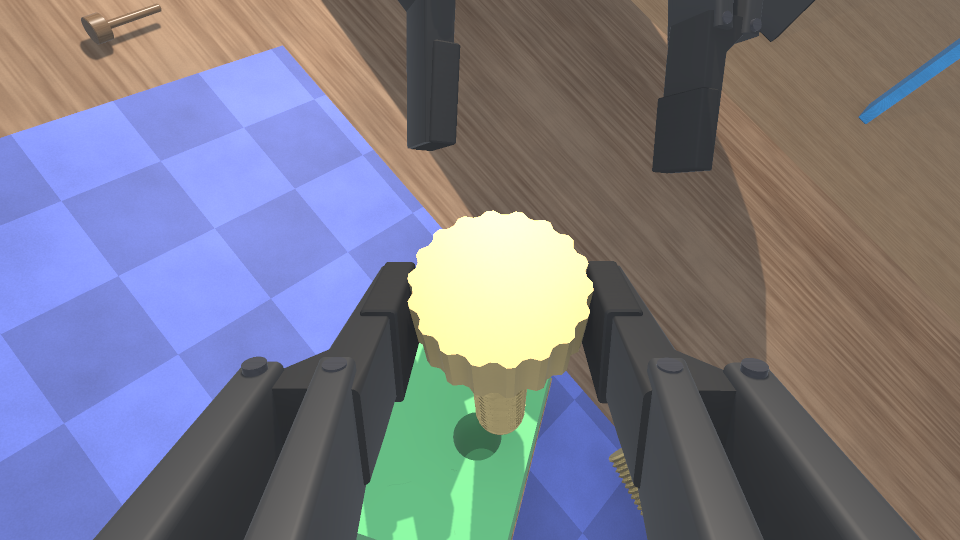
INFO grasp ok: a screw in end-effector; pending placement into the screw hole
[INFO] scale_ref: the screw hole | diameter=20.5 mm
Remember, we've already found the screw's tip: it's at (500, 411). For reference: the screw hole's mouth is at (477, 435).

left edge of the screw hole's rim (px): (453, 437)
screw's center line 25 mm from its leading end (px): (500, 389)
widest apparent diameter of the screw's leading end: 44 px
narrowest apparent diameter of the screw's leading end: 43 px
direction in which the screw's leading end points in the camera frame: [0.03, 0.56, 0.83]
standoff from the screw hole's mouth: 13 mm
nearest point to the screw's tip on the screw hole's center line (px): (476, 426)
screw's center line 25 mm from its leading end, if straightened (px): (500, 389)
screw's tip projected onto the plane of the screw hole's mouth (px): (500, 422)
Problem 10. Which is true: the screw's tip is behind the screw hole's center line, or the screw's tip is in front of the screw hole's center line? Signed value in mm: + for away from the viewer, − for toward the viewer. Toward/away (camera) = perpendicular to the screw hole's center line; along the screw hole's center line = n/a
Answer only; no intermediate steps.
5
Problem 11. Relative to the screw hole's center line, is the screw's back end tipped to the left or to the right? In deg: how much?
0 deg
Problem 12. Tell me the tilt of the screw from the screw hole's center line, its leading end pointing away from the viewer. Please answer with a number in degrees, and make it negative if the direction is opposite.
0
